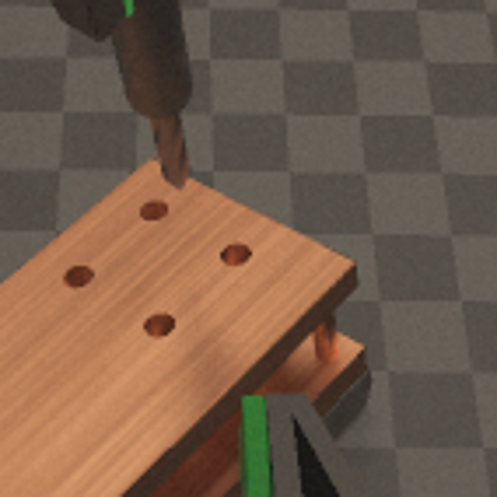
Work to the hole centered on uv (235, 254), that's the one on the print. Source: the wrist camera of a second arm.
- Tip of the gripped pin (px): [179, 189]
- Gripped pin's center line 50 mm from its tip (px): [151, 52]
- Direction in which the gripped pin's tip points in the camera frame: [0.09, 0.45, 0.89]
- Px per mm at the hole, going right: 5.1
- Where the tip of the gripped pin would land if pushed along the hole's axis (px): [195, 263]
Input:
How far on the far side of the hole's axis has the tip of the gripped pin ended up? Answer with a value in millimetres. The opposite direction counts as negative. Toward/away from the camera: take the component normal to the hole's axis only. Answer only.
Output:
-0.4
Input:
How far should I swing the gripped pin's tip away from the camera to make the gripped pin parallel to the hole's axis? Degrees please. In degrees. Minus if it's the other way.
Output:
-21
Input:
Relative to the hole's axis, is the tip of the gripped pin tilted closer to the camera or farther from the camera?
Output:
Farther
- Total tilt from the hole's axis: 21°
